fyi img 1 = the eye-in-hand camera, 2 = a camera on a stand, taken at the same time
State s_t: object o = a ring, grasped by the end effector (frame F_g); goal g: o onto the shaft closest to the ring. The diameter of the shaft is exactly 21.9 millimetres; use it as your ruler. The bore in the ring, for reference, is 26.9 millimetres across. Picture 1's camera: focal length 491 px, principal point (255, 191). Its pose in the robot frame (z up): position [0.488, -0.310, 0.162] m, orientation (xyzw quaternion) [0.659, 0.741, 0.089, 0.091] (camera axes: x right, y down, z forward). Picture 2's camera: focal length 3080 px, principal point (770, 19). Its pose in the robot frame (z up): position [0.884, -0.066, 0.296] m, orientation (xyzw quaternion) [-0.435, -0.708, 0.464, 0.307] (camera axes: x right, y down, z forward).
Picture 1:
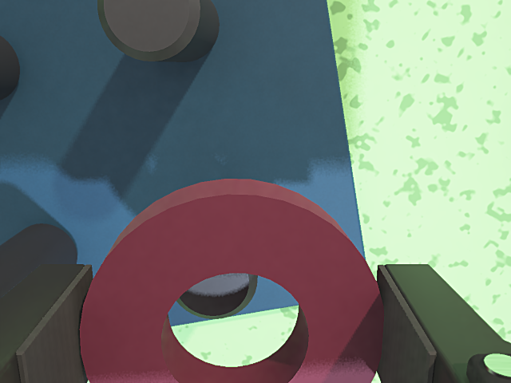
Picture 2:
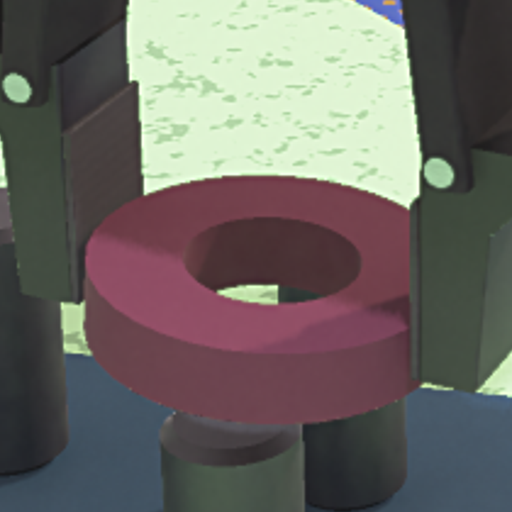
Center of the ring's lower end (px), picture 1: (233, 309)
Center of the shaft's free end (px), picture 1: (211, 282)
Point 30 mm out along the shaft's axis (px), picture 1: (194, 353)
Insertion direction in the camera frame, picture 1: [0.02, -0.25, 0.97]
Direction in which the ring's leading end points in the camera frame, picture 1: [-0.07, -0.25, 0.97]
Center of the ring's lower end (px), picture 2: (268, 328)
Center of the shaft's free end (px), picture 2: (230, 419)
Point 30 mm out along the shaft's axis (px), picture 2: (223, 246)
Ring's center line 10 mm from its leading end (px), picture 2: (272, 271)
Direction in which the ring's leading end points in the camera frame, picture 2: [-0.12, 0.91, 0.40]
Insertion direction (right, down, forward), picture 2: [-0.03, 0.92, 0.38]
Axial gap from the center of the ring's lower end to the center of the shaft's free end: 16 mm
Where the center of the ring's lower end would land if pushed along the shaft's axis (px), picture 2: (272, 422)
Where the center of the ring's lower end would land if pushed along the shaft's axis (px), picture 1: (238, 276)
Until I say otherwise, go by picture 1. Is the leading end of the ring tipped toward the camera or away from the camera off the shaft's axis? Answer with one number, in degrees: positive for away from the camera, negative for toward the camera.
1
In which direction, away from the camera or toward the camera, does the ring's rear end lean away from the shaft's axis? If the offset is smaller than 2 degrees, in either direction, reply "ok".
ok
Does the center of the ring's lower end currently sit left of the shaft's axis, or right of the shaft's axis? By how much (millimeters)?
Right, 6 mm
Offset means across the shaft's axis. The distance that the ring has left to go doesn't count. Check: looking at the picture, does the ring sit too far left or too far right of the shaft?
Too far right
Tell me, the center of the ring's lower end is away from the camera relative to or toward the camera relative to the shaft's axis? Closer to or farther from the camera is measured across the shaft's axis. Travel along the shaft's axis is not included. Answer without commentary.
Toward
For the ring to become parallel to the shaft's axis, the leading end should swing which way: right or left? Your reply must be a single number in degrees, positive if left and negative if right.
-5
